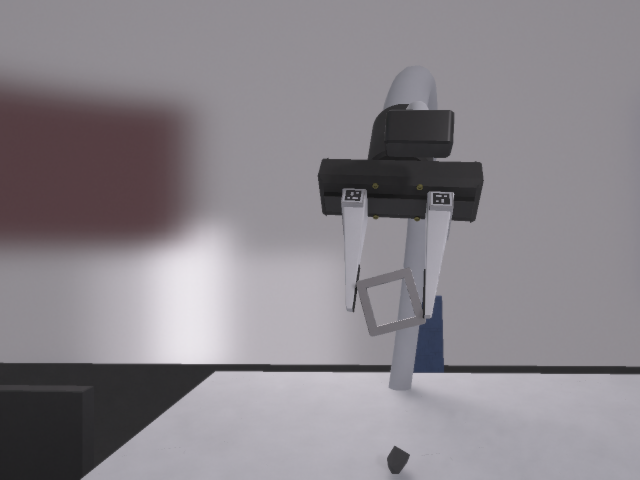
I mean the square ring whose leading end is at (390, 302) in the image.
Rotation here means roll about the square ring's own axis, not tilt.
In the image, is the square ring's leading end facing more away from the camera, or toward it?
toward
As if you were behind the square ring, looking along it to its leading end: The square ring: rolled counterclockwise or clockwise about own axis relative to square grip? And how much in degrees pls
clockwise, 19°
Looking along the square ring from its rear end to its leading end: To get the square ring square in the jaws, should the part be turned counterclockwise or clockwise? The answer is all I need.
counterclockwise
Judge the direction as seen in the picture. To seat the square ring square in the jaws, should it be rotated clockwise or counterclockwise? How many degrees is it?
clockwise, 19°
